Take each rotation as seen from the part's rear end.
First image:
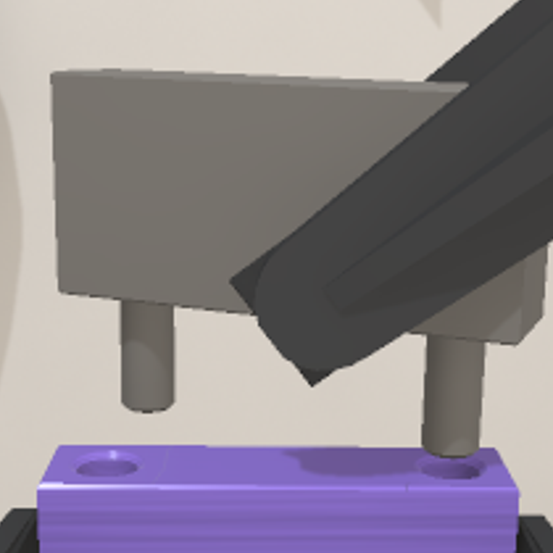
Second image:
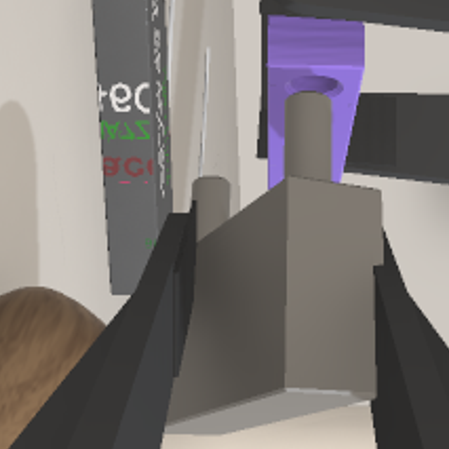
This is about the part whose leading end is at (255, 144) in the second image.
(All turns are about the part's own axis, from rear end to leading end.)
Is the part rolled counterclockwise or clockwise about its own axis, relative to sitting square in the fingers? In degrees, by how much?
clockwise, 23°
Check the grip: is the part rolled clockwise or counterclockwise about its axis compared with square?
clockwise
